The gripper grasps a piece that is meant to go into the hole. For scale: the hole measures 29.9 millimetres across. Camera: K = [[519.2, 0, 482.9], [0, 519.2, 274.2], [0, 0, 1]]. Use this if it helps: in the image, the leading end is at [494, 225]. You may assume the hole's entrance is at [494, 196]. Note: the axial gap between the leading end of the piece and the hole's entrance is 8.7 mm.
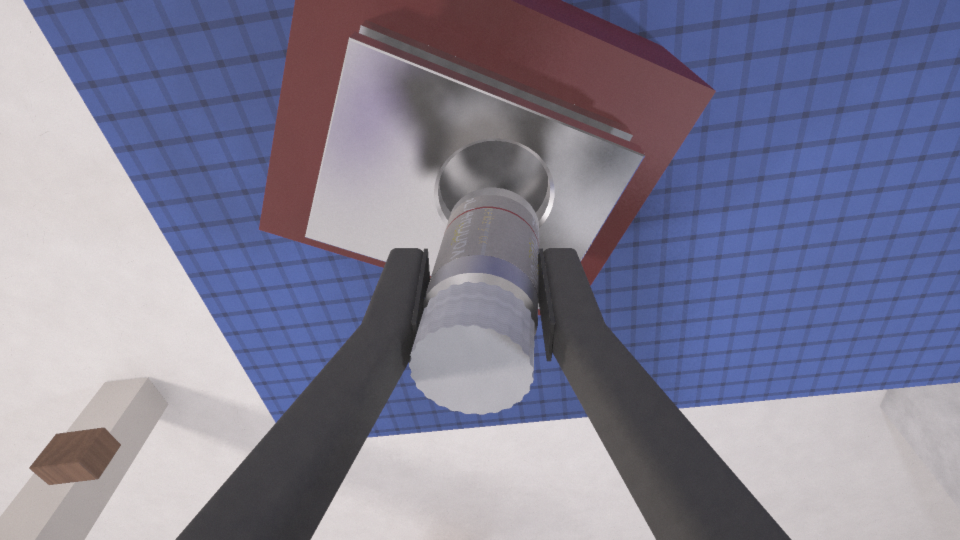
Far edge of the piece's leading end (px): [495, 256]
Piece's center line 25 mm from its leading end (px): [485, 282]
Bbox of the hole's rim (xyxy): [437, 142, 550, 243]
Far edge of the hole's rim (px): [495, 243]
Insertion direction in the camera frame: [0.00, -0.59, 0.81]
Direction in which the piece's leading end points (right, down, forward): [0.10, -0.57, 0.81]
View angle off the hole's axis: 27.5°
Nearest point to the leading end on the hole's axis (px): [494, 212]
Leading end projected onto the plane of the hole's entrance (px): [493, 208]

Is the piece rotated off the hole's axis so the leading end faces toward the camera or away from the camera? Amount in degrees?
Away, 1.3°

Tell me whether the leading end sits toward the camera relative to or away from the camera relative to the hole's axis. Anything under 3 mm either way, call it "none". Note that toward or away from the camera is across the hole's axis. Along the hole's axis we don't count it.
Away

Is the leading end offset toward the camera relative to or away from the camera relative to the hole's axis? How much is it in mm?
Away, 3.7 mm

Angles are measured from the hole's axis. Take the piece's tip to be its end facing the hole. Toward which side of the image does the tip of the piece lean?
Right

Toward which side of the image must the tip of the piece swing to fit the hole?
Left

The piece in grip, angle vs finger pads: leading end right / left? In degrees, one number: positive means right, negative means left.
5.5
